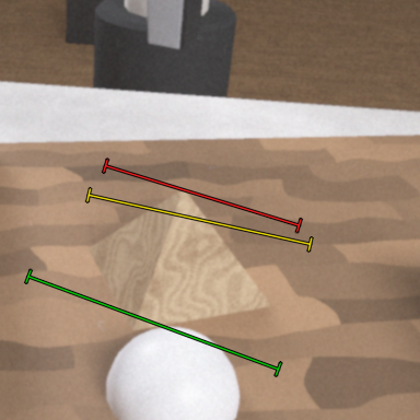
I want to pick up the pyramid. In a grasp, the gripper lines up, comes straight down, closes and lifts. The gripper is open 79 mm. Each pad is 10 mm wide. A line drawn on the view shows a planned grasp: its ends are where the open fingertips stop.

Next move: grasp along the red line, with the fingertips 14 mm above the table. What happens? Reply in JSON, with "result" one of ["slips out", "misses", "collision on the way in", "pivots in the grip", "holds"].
{"result": "misses"}
